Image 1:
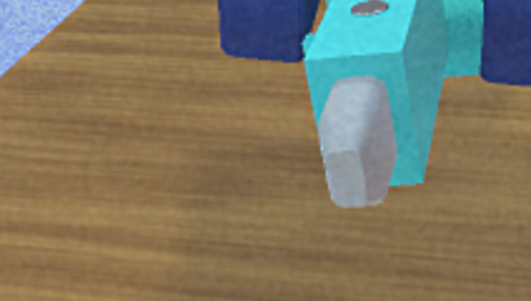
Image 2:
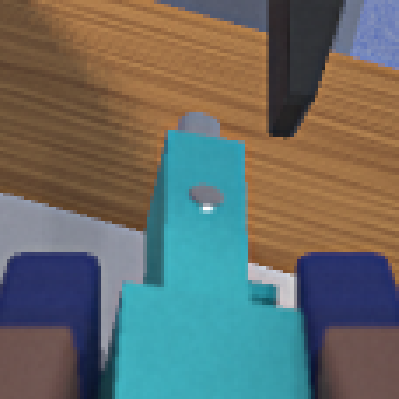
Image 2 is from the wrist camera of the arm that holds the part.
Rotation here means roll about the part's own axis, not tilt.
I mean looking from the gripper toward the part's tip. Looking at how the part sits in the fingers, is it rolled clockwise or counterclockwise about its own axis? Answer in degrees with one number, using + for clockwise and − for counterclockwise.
12

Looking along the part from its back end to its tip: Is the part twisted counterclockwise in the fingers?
no

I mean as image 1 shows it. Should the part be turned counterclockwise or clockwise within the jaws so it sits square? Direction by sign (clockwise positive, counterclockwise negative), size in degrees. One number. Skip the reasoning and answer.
12

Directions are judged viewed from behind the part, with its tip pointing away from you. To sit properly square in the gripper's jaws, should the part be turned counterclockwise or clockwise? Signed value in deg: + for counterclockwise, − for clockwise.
12
